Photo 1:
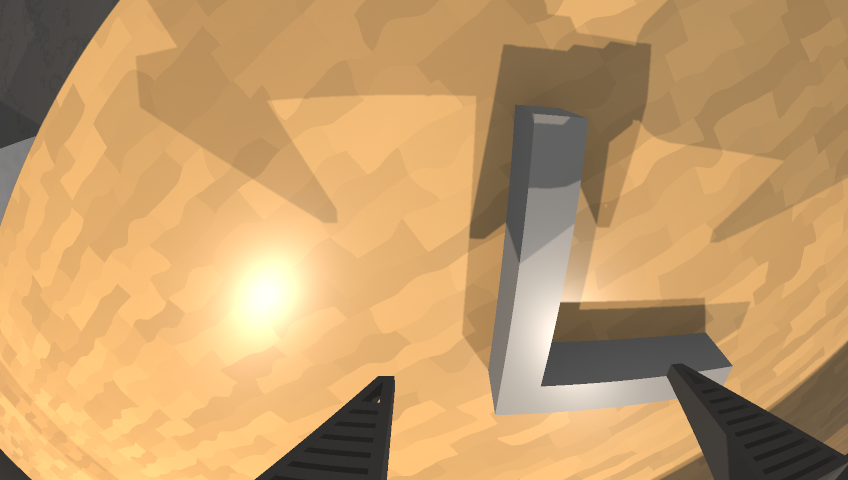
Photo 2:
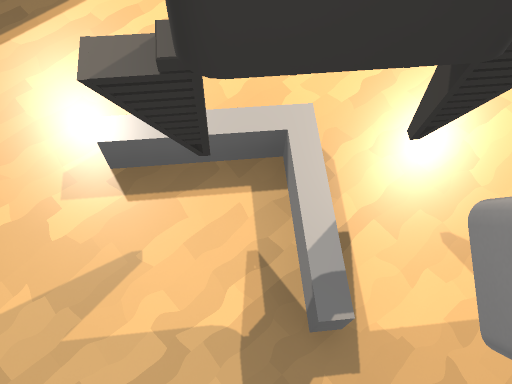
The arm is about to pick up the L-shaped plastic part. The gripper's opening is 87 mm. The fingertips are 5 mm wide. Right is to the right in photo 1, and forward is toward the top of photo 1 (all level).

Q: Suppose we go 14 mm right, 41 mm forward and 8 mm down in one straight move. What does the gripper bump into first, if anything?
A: Nothing
